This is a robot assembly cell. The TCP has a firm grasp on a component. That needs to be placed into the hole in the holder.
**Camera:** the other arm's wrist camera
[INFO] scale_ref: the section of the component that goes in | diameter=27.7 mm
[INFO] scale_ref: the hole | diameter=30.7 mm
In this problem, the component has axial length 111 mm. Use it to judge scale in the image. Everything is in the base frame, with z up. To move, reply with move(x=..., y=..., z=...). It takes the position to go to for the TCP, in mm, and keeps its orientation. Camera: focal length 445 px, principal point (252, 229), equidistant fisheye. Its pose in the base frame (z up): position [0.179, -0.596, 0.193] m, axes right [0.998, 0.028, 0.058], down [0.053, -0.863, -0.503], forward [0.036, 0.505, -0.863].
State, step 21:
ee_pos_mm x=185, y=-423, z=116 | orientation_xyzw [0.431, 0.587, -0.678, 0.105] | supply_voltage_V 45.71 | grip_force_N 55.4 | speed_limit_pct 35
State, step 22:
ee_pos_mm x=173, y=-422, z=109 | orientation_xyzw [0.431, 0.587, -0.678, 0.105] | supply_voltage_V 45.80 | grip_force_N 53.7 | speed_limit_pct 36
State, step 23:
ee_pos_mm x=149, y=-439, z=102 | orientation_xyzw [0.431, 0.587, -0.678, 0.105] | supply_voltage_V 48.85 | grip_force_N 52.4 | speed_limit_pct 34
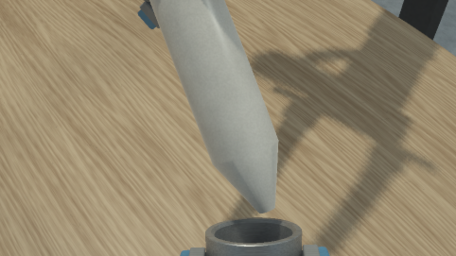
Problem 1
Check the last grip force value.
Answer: 52.4 N
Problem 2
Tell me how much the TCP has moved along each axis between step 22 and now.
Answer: x=-24, y=-17, z=-7
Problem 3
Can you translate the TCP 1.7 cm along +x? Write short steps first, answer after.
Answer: Now at x=149, y=-439, z=102
Move by x=17, y=0, z=0
x: 149 + 17 = 166
y: -439 + 0 = -439
z: 102 + 0 = 102
Answer: move(x=166, y=-439, z=102)
